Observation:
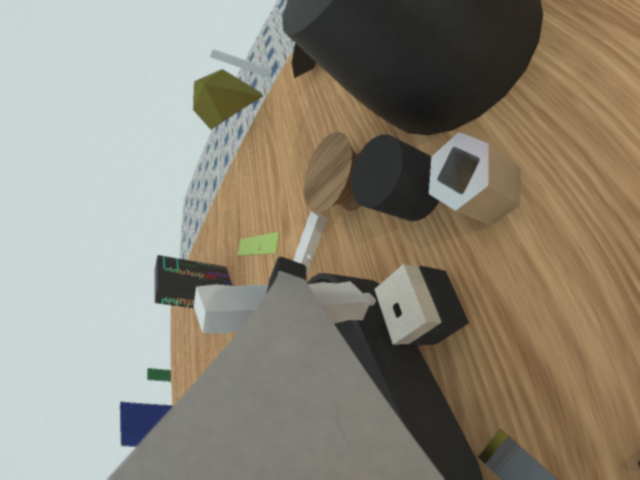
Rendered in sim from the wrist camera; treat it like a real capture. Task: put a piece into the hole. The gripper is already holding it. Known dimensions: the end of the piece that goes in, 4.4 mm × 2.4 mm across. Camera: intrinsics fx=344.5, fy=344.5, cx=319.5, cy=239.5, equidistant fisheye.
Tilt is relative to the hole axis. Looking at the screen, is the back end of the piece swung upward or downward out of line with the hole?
downward
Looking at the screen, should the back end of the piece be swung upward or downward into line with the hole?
upward
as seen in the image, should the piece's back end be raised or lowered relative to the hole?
it should be raised.
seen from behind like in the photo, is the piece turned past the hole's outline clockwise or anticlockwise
anticlockwise
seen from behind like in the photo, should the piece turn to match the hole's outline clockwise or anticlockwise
clockwise
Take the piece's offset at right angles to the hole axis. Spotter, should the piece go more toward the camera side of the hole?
Yes
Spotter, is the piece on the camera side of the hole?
No
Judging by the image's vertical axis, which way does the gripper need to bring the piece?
Down
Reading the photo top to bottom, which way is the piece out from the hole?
Toward the top
